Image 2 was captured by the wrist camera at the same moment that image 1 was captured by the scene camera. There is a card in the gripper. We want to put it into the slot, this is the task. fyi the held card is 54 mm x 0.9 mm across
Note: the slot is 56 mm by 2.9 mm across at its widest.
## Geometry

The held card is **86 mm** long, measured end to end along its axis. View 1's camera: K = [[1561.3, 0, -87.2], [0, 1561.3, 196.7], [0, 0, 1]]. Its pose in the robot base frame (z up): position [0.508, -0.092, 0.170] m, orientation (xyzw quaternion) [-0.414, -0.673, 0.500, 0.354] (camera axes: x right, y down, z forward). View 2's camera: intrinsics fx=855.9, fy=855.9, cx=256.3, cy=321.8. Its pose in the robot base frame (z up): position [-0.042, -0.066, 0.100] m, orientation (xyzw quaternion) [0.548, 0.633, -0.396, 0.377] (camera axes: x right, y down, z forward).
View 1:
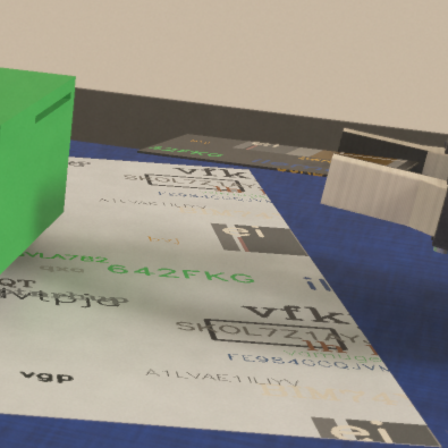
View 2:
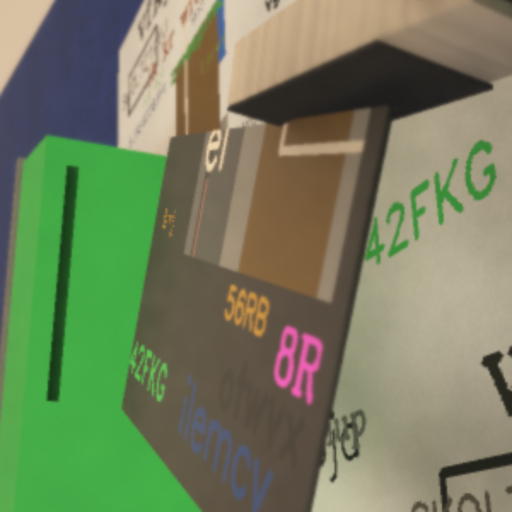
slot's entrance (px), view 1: (53, 107)
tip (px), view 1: (163, 143)
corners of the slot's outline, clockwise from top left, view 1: (35, 116), (71, 91), (70, 99), (34, 124)
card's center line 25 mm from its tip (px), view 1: (229, 151)
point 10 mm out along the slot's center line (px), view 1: (80, 110)
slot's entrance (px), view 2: (62, 283)
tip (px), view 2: (147, 275)
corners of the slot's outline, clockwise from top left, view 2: (67, 165), (79, 167), (58, 401), (46, 401)
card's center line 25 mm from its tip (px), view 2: (181, 292)
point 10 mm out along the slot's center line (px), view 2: (71, 280)
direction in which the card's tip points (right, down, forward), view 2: [-0.35, -0.16, 0.92]
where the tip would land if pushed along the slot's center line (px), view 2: (97, 285)
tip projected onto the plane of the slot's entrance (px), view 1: (52, 128)
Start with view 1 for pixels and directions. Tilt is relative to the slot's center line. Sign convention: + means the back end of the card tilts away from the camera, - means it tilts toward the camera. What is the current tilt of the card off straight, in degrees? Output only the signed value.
-10
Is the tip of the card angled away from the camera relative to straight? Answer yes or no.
yes
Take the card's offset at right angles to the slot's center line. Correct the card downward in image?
No
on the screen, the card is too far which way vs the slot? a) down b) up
a
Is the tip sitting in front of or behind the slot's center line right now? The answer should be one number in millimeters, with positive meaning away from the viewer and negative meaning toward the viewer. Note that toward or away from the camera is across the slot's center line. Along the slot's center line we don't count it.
2.0
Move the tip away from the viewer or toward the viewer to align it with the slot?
toward
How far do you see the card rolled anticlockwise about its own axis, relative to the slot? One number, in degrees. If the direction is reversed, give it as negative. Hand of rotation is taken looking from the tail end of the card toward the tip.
-3
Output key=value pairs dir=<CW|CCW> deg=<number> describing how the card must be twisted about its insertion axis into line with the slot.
dir=CCW deg=3
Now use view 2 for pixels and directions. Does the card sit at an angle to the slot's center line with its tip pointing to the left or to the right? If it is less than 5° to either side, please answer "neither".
neither
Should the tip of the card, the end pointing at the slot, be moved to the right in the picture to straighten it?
No
